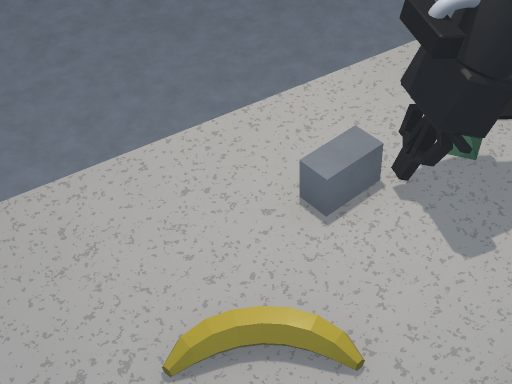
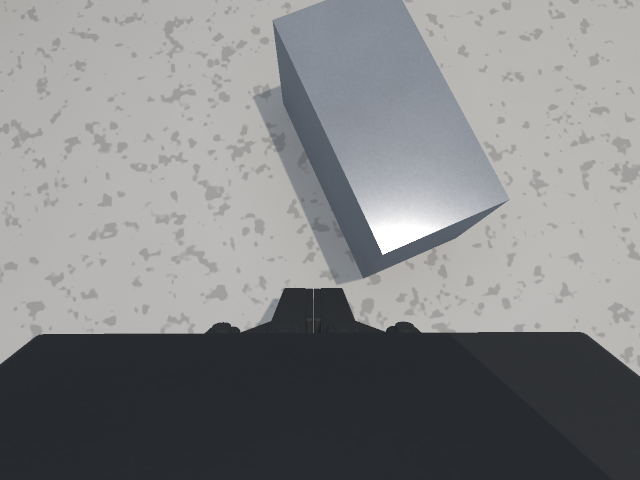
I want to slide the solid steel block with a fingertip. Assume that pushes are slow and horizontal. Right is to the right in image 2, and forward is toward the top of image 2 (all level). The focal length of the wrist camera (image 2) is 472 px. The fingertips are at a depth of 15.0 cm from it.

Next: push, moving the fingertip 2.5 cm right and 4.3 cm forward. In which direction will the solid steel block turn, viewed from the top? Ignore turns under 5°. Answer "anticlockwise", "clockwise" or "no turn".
anticlockwise

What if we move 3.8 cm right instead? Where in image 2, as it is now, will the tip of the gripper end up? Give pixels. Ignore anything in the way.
(432, 305)

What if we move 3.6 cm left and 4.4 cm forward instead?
(206, 172)
